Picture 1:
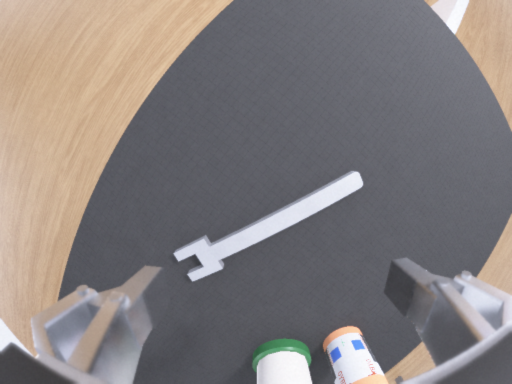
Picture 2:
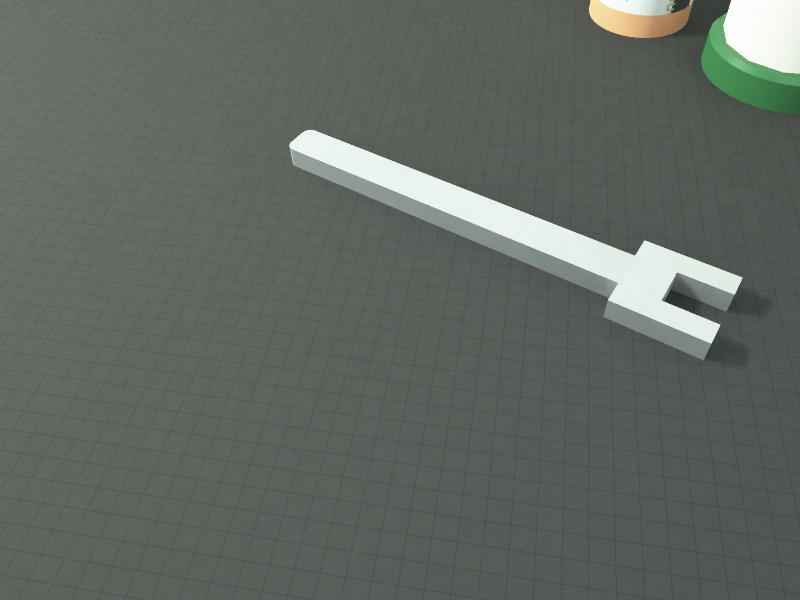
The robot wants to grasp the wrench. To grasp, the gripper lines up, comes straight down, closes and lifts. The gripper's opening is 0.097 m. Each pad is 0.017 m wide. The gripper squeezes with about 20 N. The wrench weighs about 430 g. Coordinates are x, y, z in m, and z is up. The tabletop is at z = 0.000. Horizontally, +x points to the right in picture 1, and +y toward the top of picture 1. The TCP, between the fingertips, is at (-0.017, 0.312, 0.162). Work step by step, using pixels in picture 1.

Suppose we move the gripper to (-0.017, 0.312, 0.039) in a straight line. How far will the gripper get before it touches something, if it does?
Path of the gripper's tip: (282, 288) to (268, 212)
Height above the table: 0.162 m to 0.039 m
Nothing is in the way.
Answer: All the way
